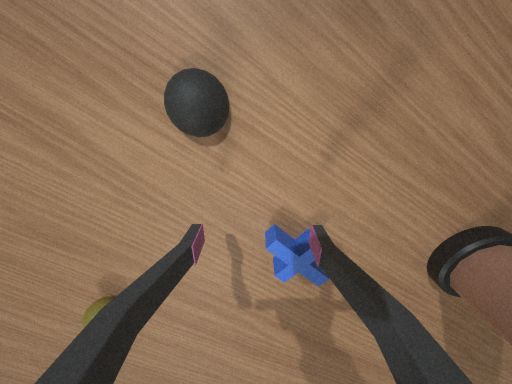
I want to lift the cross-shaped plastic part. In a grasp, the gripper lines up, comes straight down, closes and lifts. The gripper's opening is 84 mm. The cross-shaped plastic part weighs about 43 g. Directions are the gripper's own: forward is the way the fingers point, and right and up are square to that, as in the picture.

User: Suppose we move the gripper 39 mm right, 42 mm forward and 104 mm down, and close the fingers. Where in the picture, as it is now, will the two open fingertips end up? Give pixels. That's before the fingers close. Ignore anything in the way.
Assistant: (253, 281) and (322, 282)

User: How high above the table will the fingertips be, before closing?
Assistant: 7 mm

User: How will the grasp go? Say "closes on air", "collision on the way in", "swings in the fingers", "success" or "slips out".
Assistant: closes on air
